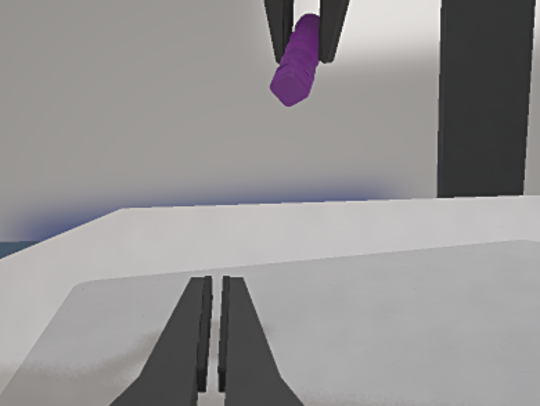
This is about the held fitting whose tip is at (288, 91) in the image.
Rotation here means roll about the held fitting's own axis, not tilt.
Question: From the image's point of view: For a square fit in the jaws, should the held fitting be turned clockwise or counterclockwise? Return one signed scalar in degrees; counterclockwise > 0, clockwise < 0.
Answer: -25.9
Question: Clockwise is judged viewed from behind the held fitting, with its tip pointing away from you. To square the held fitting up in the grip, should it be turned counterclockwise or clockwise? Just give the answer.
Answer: Counterclockwise
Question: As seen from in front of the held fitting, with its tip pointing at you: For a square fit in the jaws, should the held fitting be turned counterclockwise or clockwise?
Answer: Clockwise
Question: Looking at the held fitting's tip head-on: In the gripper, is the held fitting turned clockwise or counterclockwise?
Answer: Counterclockwise
